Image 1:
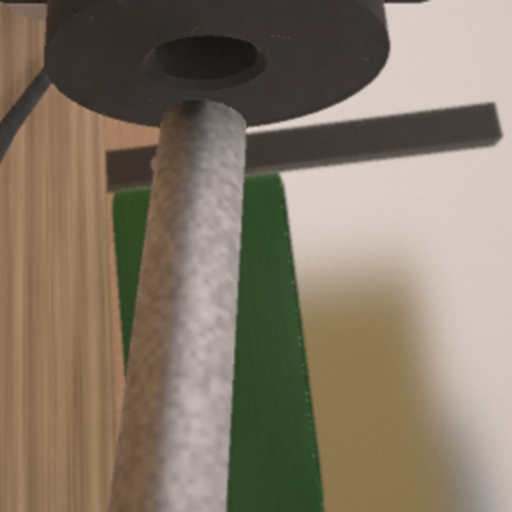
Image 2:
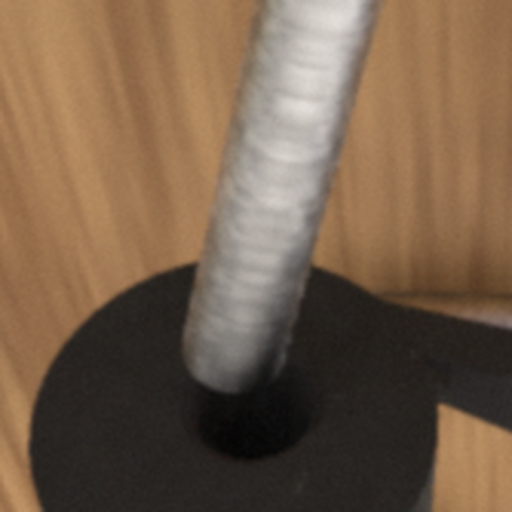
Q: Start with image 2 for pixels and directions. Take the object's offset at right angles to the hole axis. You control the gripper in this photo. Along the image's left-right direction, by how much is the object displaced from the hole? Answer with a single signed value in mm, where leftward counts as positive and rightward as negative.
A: +2.0 mm
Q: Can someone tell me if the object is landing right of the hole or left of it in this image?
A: It's landing left of it.
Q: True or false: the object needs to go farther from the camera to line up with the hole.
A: False
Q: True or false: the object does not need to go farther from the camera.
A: True
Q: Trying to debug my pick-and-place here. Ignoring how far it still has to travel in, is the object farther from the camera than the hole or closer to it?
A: Farther
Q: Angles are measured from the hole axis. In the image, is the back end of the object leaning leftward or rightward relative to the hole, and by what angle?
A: Rightward, 13°
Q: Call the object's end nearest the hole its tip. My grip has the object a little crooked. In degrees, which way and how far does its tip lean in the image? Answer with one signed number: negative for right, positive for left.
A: 13°
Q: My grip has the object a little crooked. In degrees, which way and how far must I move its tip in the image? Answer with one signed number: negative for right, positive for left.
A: -13°
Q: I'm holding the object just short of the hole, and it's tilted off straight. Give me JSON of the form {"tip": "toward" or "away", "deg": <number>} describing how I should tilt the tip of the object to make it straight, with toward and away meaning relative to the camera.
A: {"tip": "away", "deg": 3}
